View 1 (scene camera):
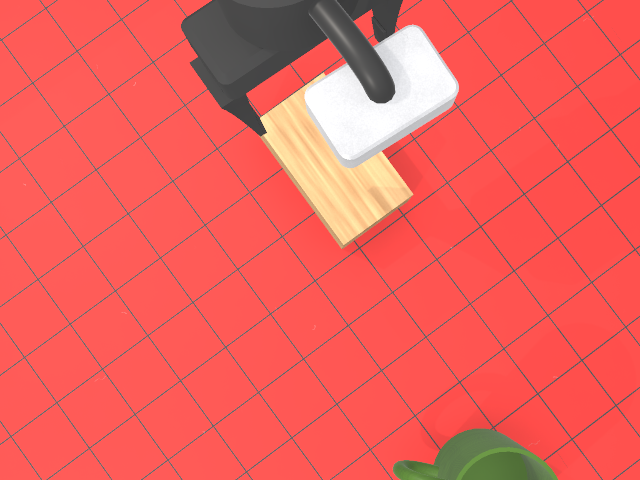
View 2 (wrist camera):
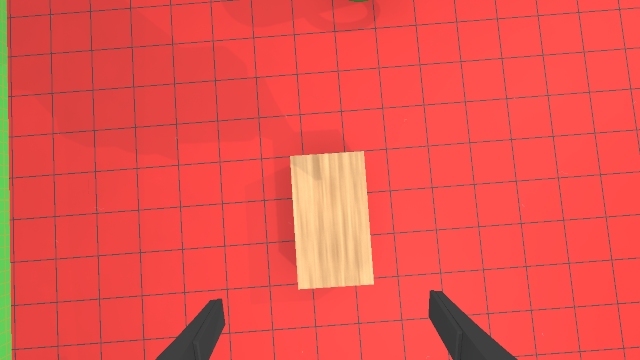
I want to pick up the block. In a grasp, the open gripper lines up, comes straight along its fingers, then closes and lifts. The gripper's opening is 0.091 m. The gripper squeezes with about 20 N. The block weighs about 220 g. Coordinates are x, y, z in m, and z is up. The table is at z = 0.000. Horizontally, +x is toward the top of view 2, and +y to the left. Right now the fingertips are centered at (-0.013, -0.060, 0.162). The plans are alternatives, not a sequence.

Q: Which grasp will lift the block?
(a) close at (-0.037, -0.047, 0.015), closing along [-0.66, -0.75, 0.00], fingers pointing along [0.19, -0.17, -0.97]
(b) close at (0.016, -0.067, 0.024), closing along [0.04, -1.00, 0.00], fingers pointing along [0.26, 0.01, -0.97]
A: (b)

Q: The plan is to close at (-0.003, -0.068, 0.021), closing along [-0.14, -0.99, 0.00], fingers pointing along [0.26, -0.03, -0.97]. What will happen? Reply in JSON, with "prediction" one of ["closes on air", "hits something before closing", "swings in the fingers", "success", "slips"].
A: {"prediction": "success"}

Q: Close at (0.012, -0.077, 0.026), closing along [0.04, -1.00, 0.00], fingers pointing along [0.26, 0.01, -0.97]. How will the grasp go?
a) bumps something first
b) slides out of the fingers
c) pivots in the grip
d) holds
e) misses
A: d

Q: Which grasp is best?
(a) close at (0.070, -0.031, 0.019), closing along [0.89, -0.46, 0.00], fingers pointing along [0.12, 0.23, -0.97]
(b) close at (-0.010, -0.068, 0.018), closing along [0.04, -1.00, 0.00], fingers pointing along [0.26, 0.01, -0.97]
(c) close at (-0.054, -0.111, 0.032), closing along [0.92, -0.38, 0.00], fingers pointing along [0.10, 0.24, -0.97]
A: (b)
